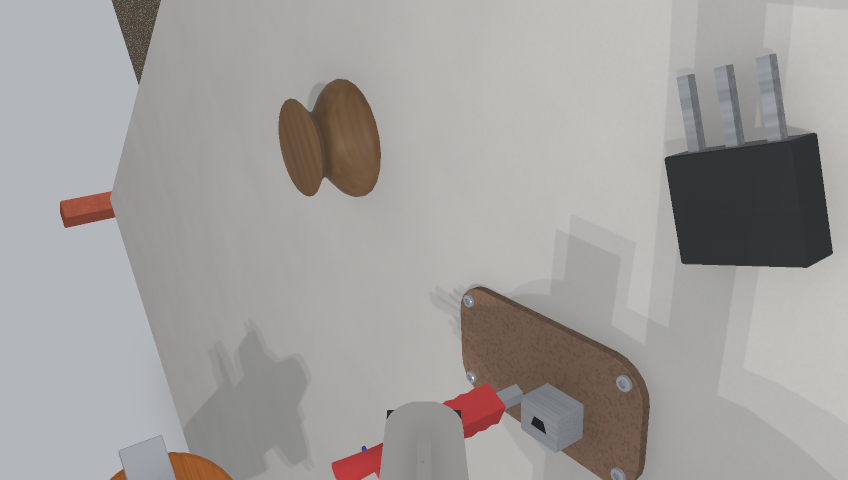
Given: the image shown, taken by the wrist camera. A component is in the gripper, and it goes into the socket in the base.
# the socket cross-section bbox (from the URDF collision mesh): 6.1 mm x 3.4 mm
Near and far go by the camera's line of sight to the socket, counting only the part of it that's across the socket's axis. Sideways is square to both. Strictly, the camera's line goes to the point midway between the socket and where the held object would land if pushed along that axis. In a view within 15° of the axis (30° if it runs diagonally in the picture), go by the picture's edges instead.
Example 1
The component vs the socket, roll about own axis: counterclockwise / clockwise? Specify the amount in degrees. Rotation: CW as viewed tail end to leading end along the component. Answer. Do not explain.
clockwise, 24 deg
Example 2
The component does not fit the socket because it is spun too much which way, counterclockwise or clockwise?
clockwise
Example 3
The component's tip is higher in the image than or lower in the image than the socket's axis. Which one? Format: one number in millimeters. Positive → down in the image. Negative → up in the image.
-10
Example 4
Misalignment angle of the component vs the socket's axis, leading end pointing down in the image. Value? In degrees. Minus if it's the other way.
1
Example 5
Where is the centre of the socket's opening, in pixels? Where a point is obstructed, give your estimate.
[538, 424]
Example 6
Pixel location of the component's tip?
[518, 390]
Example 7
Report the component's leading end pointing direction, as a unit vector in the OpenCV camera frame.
[0.83, -0.24, 0.50]
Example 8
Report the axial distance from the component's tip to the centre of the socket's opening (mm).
2 mm
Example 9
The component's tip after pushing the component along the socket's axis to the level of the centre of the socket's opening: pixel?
[523, 388]
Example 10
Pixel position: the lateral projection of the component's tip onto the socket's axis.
[533, 426]
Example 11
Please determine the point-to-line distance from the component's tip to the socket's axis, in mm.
10 mm
